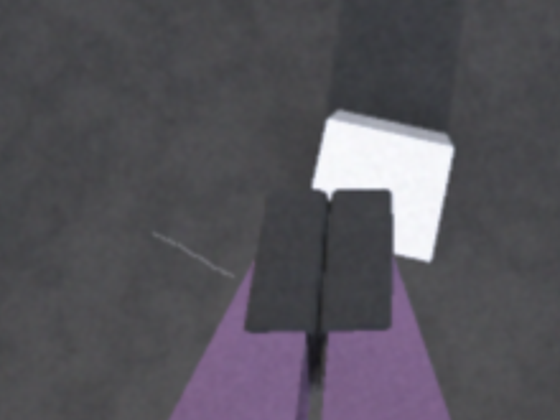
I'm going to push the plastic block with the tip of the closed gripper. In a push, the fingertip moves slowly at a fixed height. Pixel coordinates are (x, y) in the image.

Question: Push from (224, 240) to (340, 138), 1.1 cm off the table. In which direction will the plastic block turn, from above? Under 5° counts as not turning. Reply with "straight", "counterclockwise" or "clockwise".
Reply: clockwise
